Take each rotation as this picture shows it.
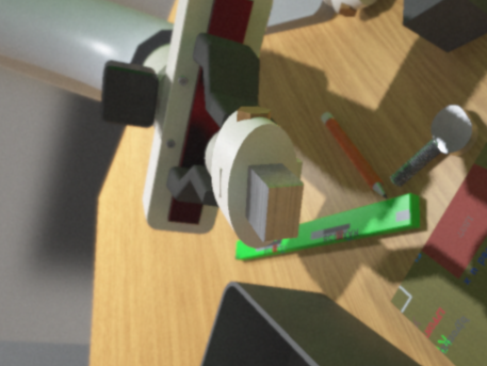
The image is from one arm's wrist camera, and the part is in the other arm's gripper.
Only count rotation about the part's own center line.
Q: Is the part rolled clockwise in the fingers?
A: No
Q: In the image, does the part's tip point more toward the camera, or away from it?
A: Toward
